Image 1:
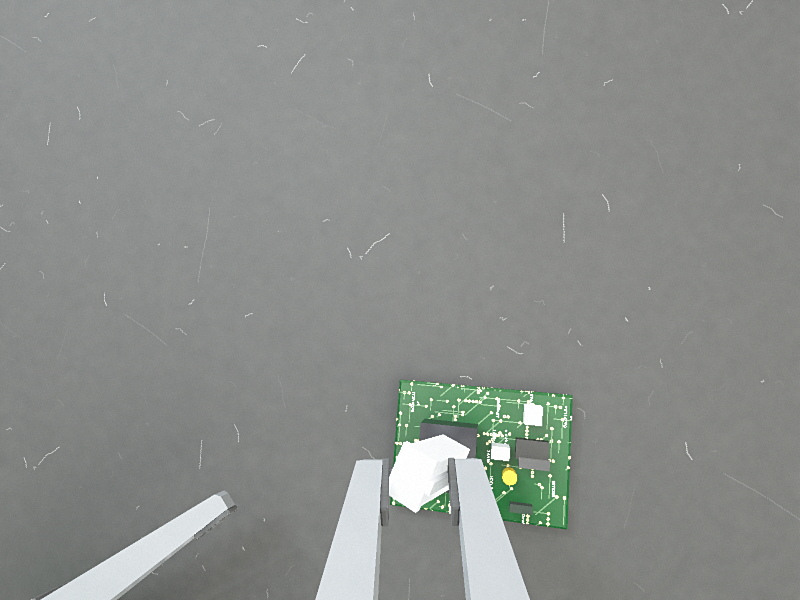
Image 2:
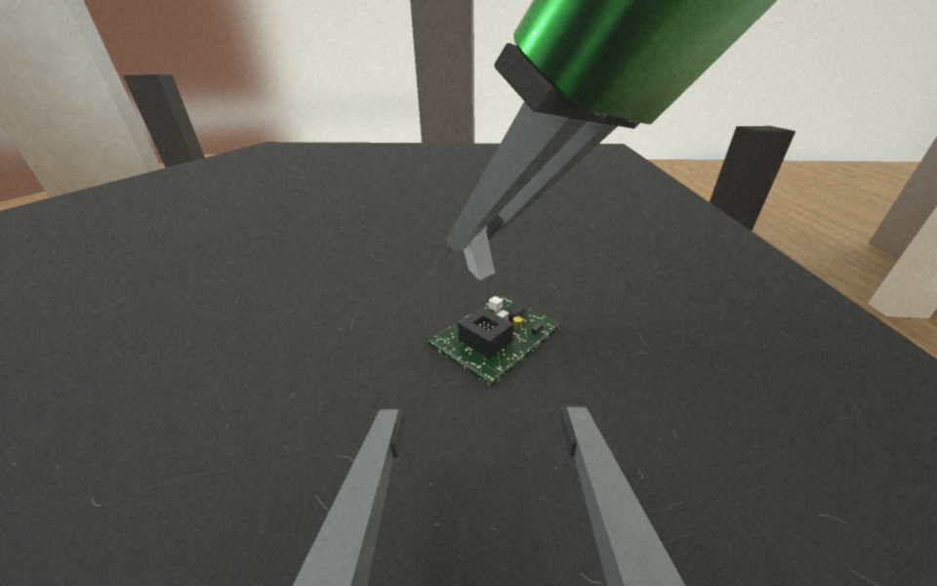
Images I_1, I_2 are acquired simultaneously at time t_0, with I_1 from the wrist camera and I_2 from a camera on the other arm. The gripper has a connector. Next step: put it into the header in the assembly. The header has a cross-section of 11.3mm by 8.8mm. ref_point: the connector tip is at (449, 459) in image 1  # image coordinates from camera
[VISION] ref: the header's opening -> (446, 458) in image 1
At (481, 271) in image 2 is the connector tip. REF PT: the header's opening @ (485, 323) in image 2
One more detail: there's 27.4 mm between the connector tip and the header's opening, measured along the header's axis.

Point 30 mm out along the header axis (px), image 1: (437, 480)
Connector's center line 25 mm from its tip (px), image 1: (413, 475)
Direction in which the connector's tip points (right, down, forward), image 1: [0.43, 0.15, 0.89]
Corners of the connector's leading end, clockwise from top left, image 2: (468, 269), (483, 262), (494, 273), (479, 281)
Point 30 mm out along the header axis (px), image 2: (486, 272)
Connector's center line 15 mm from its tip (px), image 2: (475, 246)
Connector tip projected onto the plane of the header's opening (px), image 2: (481, 316)
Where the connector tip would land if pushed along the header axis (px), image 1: (455, 443)

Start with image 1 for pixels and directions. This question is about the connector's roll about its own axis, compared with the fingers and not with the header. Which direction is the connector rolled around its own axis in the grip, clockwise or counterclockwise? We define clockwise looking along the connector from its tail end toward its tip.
Clockwise

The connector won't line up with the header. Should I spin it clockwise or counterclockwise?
Spin it 19° counterclockwise.

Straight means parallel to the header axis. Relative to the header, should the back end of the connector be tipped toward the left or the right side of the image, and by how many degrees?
Toward the right side, 15 degrees

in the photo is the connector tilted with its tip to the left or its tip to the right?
right

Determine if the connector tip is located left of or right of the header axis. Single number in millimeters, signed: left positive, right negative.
-3.1

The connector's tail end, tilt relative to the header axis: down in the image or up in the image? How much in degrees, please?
Up, 2°

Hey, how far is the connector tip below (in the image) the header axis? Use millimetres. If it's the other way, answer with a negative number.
-5.1

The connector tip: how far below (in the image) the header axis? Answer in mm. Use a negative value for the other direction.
-5.1

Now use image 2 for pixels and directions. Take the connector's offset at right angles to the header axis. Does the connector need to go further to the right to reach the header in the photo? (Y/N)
Y
